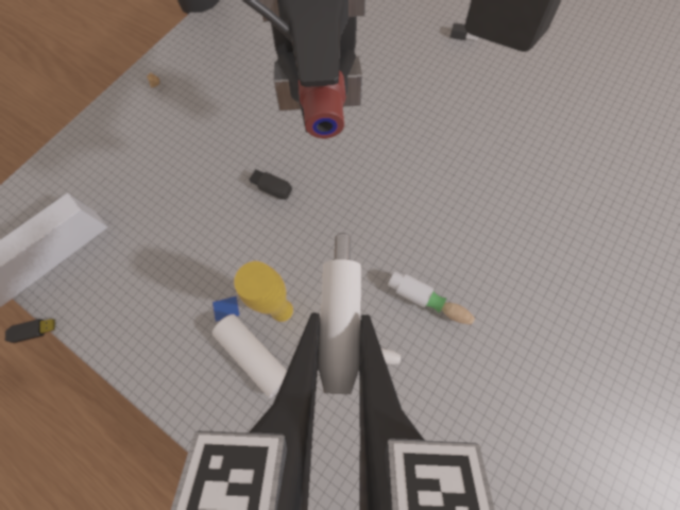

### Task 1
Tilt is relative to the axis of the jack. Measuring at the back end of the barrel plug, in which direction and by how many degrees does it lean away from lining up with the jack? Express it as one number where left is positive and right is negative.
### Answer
+7°

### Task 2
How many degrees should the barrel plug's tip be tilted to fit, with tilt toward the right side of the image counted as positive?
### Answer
-7°

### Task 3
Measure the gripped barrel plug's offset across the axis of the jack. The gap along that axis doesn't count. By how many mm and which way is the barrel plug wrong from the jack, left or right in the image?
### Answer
3.1 mm right
